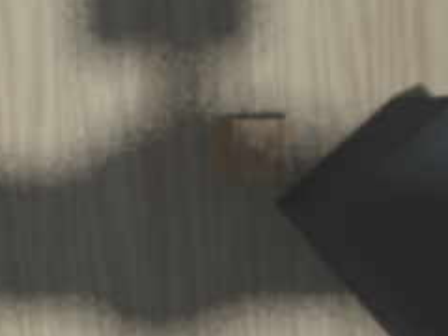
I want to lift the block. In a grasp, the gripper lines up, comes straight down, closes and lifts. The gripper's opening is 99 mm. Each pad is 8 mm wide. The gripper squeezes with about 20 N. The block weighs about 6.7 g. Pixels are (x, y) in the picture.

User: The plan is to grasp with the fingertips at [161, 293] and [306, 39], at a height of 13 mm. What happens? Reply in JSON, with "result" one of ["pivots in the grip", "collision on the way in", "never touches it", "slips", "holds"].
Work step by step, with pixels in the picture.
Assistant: Way in: clear.
The fingers overlap it by 14 mm from their tips.
Width at the pads: 23 mm
Once gripped, the pads press on it about 5° from head-on.
Weight: about 6.7 g
Center of mass: [252, 149], 3 mm horizontally from the middle of where it's gripped
The pads can hold that.
Answer: {"result": "holds"}
